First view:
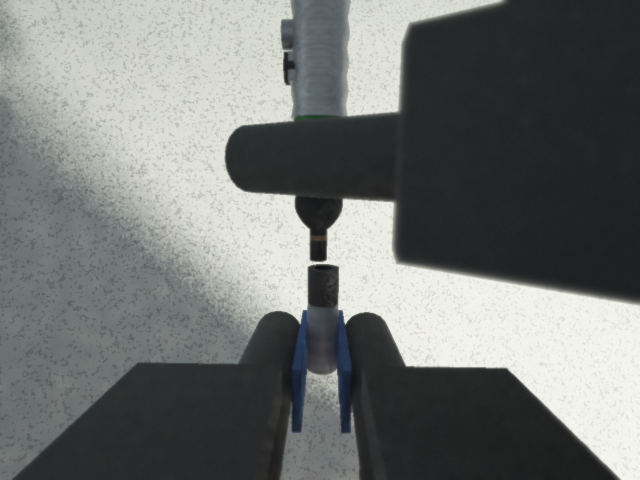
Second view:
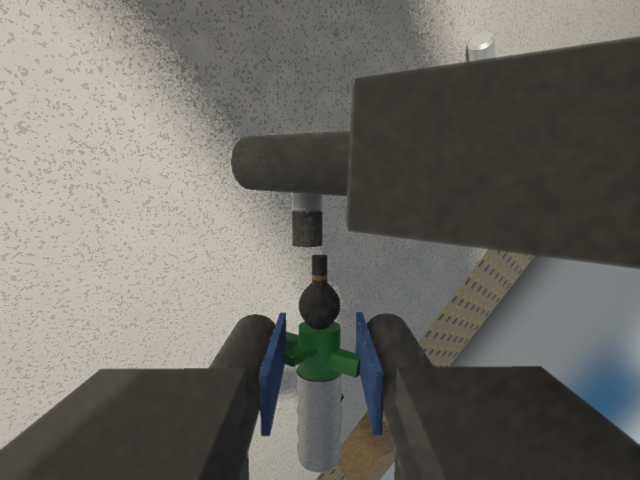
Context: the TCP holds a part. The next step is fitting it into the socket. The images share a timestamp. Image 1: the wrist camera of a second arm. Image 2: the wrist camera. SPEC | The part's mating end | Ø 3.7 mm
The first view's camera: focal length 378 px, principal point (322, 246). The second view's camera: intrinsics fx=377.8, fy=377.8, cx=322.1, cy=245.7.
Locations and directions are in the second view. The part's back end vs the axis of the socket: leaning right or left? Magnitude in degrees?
0°
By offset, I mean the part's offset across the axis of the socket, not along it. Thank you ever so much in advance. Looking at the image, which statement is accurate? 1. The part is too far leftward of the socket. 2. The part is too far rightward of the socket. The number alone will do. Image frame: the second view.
2
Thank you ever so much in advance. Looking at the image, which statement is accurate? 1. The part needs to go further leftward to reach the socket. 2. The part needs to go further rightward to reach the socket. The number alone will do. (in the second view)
1
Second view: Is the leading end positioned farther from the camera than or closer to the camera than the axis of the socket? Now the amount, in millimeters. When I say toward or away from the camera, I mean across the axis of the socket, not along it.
Closer, 1 mm
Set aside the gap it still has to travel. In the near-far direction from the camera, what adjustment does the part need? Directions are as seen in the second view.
Move it farther from the camera.
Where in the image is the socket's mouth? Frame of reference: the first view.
(323, 267)
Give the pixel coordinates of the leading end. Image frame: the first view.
(318, 260)
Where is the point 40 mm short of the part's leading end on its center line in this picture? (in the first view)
(320, 54)
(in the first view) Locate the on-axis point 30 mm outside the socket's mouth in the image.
(325, 124)
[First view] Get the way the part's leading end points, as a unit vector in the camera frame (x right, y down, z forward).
[-0.01, 0.98, 0.19]
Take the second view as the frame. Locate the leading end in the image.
(319, 255)
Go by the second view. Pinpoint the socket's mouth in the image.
(307, 245)
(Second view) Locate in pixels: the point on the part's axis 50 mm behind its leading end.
(319, 451)
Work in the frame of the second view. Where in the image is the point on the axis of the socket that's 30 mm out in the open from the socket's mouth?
(308, 366)
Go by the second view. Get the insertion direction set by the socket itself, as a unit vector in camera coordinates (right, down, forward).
[0.00, -0.99, -0.14]
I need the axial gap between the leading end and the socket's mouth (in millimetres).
2 mm
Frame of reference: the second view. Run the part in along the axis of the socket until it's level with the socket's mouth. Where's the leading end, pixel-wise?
(319, 245)
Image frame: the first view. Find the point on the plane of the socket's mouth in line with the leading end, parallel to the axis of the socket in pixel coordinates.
(318, 270)
